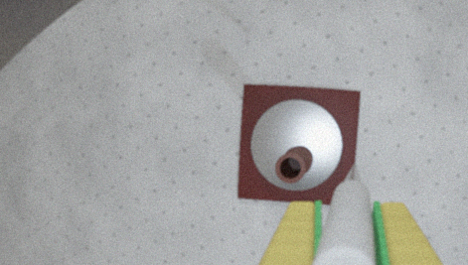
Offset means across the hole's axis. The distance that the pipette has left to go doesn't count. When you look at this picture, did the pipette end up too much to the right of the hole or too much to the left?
right

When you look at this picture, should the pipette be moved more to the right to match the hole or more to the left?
left

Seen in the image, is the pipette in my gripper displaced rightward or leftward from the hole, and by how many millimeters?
Rightward, 30.0 mm

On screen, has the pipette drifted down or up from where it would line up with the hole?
Up

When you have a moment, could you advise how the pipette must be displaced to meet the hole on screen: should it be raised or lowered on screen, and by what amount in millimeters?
Lowered, 1.6 mm

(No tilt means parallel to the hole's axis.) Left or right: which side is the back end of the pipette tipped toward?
Left

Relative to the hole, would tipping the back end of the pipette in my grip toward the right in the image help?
Yes

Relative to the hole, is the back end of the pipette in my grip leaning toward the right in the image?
No

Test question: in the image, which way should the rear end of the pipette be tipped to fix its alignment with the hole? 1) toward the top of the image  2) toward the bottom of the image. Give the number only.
1

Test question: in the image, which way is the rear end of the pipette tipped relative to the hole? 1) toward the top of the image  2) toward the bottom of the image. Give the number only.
2

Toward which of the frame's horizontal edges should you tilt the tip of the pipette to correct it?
Toward the bottom edge
